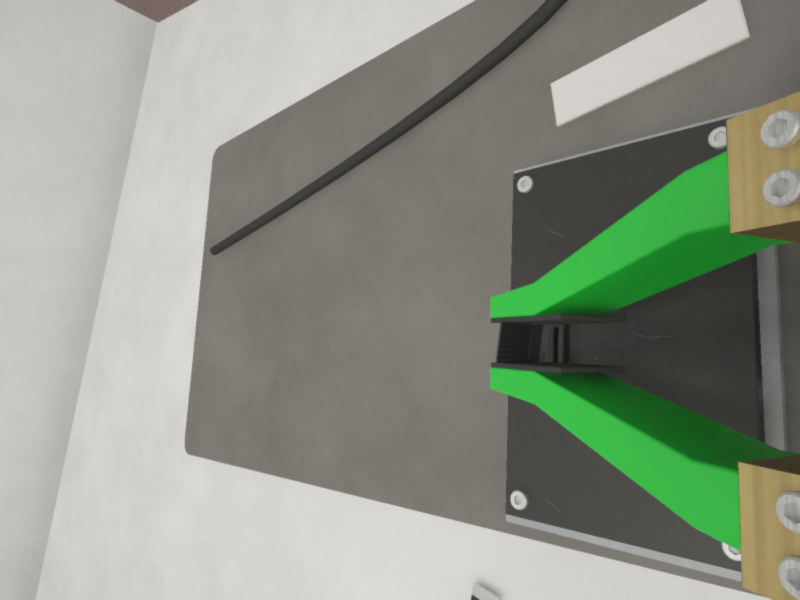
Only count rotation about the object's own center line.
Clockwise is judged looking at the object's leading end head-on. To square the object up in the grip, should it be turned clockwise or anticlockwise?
Clockwise
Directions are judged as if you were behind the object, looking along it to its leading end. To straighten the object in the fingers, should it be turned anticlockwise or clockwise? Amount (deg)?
8° anticlockwise
